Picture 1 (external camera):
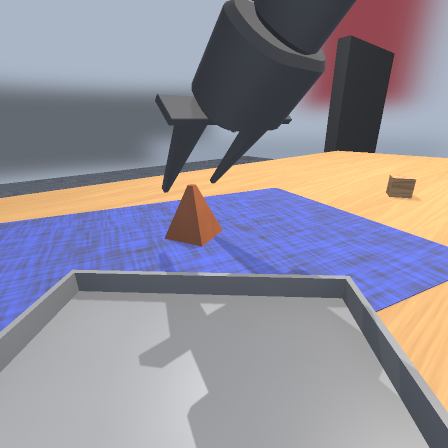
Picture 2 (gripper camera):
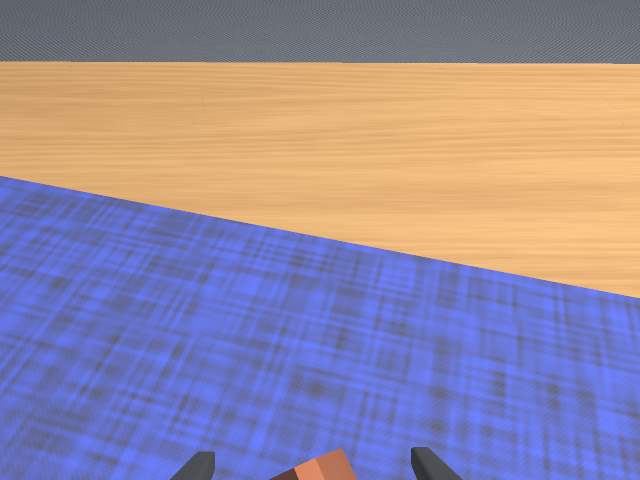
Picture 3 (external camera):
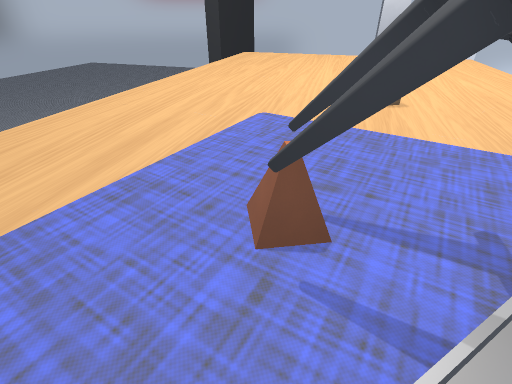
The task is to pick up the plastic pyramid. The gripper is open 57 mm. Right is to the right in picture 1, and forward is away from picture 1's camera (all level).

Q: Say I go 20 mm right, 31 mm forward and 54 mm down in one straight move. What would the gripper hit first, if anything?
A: The plastic pyramid
